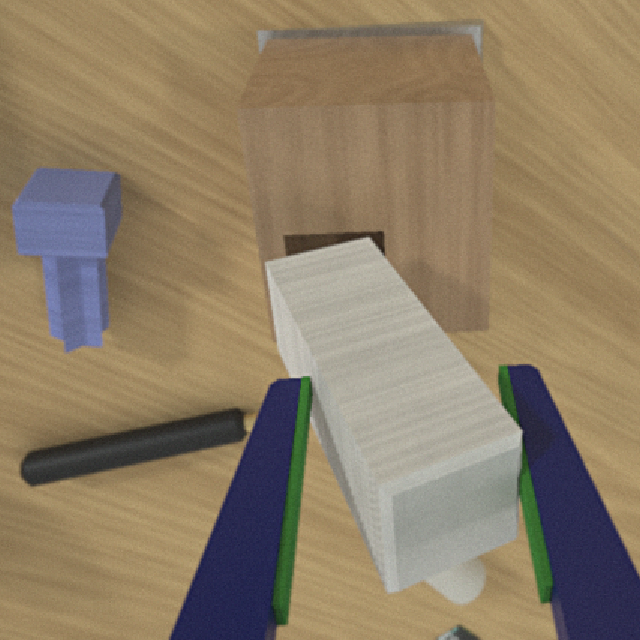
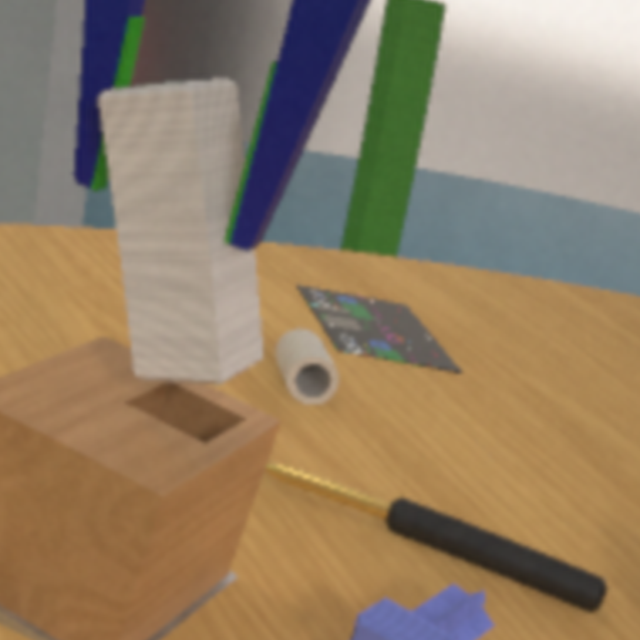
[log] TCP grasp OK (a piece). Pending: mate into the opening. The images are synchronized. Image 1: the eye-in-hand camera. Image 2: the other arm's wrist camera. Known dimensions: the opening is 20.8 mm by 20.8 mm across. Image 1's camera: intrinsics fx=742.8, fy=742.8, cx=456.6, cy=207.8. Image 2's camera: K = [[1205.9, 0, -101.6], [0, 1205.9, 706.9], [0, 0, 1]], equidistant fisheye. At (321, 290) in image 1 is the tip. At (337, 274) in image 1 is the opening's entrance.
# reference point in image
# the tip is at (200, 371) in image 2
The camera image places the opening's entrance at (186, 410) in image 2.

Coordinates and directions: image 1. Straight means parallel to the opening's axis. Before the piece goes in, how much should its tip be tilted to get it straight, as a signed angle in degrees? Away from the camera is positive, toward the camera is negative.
-6.1°

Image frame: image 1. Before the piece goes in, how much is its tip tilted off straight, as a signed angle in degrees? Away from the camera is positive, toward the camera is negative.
+6.1°
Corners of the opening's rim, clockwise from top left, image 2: (123, 402), (169, 380), (247, 419), (205, 443)
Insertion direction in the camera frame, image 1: [-0.09, -0.50, 0.86]
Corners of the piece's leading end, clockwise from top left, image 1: (270, 263), (361, 241), (367, 315), (282, 340)
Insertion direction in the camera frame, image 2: [-0.14, 0.74, 0.66]

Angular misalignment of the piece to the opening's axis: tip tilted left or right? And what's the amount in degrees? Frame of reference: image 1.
Left, 20.6°

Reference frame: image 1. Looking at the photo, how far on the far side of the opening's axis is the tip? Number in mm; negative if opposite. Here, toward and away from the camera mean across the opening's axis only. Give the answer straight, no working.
-4

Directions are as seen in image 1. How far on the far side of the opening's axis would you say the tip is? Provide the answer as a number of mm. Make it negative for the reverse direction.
-4
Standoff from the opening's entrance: 12 mm
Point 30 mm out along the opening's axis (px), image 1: (329, 369)
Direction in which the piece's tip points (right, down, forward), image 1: [-0.44, -0.41, 0.80]
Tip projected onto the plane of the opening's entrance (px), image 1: (325, 257)
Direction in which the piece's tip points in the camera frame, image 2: [0.17, 0.86, 0.48]
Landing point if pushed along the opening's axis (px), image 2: (185, 420)
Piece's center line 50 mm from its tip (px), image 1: (424, 463)
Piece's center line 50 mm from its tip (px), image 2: (174, 136)
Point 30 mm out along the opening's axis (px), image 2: (222, 286)

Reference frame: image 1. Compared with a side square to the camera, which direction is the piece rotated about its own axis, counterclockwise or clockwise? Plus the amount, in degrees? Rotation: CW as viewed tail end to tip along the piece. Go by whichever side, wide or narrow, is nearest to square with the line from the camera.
Clockwise, 19.9°

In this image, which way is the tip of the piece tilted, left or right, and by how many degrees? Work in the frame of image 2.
Right, 20.6 degrees

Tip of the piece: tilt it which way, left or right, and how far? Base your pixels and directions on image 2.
20.6° to the left
